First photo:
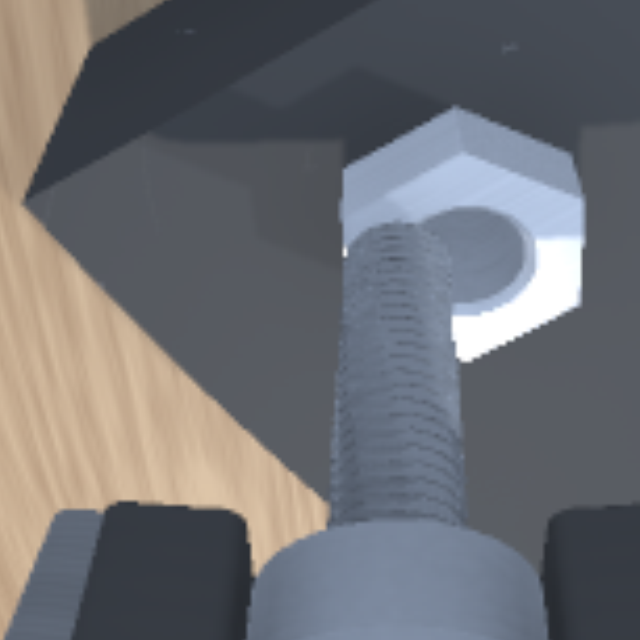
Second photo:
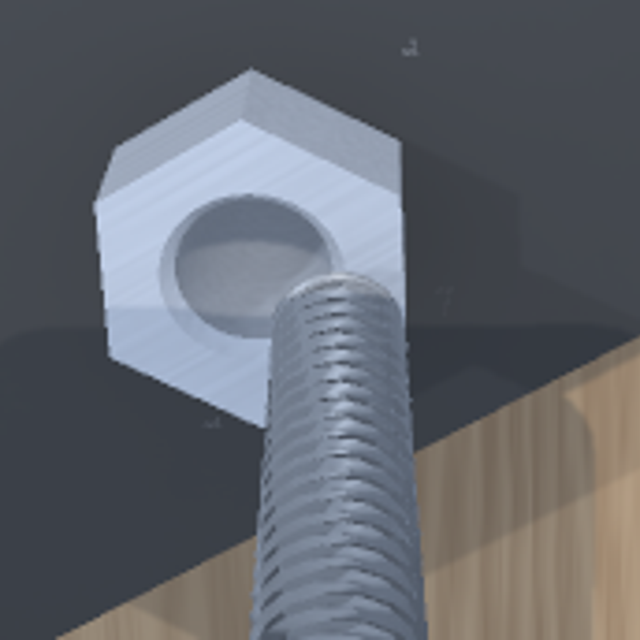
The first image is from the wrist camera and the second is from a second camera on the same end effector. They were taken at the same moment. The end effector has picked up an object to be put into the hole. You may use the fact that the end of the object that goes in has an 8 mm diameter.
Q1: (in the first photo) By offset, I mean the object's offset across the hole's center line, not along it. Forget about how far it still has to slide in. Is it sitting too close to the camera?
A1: Yes

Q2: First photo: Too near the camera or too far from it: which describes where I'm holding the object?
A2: Too near the camera.

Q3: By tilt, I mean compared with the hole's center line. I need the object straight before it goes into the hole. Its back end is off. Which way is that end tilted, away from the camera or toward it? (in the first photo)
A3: Toward the camera.

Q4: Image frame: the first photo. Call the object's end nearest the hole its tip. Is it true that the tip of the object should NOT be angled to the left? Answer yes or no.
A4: no
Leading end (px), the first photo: [397, 261]
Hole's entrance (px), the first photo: [465, 264]
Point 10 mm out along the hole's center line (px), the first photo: [476, 352]
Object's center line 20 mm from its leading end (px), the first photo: [397, 457]
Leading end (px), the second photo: [338, 325]
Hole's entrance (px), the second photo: [252, 278]
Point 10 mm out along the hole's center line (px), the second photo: [234, 394]
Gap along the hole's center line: 1.7 mm
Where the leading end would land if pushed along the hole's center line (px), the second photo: [339, 307]
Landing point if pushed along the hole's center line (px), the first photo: [396, 247]

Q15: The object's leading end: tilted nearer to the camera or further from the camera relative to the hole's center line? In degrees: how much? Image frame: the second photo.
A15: Nearer, 1°
